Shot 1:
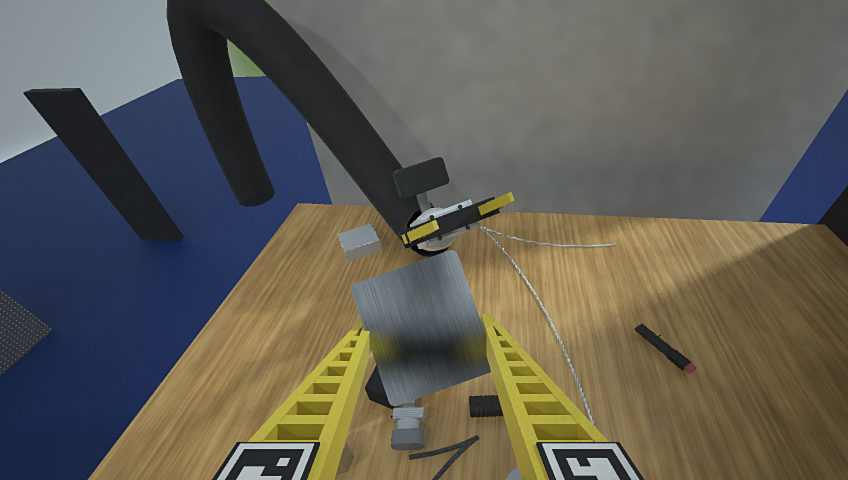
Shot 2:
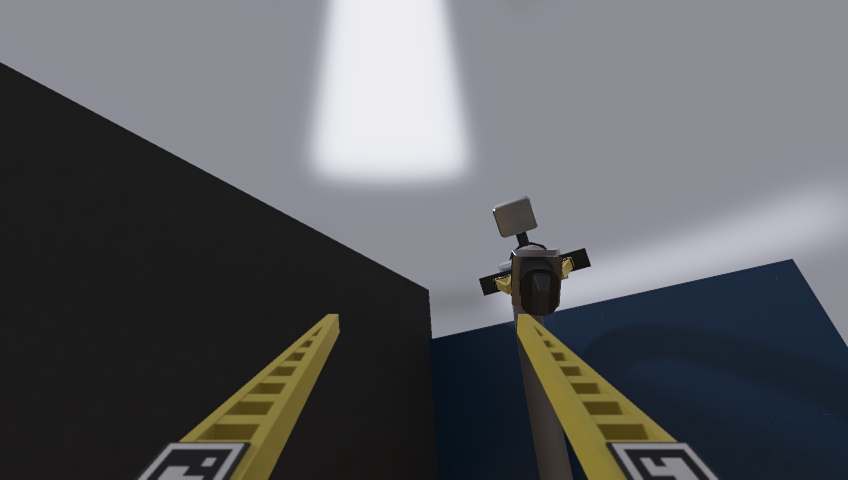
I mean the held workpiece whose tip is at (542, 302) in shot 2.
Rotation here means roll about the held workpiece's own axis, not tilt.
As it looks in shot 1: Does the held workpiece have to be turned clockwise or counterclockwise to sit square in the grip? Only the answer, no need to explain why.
Clockwise

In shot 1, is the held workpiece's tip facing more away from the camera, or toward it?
Away
